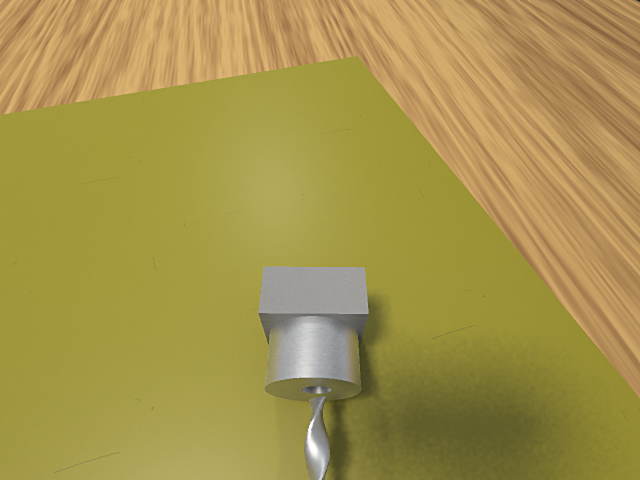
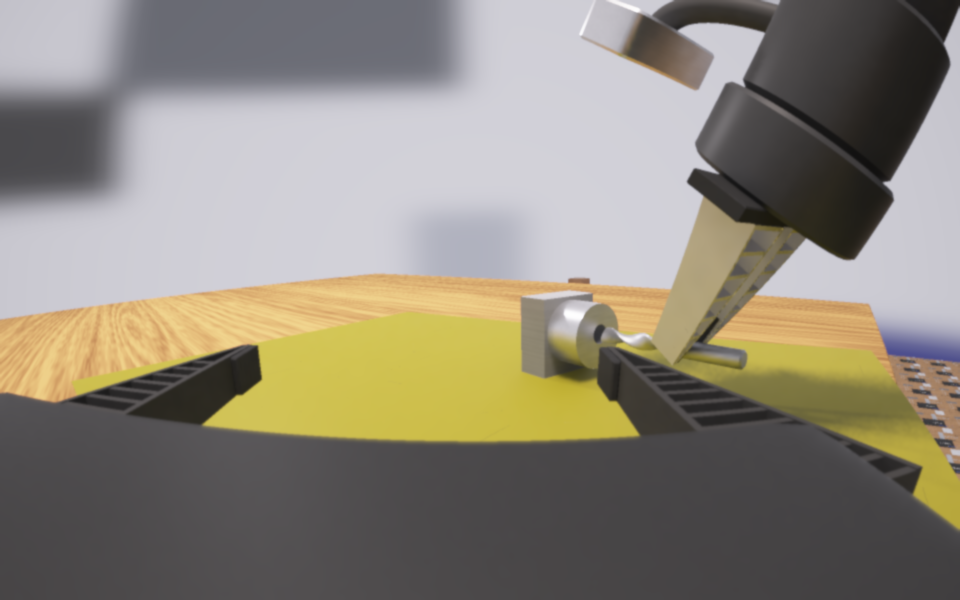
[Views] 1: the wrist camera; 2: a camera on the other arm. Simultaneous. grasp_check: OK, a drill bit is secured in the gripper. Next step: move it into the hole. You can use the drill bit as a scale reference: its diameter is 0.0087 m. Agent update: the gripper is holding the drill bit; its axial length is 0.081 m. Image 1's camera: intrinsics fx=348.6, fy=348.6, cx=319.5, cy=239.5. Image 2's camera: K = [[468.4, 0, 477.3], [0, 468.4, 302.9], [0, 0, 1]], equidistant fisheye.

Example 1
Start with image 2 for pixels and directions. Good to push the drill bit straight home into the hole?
Yes. It's lined up and straight, so push it straight in.
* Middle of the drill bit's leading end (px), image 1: (317, 398)
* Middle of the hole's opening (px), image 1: (316, 390)
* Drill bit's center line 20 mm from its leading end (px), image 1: (317, 464)
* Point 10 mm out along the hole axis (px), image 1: (316, 420)
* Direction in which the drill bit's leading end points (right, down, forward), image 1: [0.00, -0.80, 0.59]
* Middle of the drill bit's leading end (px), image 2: (604, 334)
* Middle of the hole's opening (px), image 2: (600, 334)
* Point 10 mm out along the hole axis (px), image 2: (614, 336)
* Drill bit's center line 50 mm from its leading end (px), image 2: (685, 349)
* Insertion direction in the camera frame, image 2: [-0.57, -0.09, 0.82]
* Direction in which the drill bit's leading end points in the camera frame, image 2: [-0.57, -0.09, 0.82]
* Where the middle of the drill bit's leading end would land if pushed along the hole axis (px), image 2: (600, 333)
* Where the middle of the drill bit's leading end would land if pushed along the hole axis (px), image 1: (317, 389)
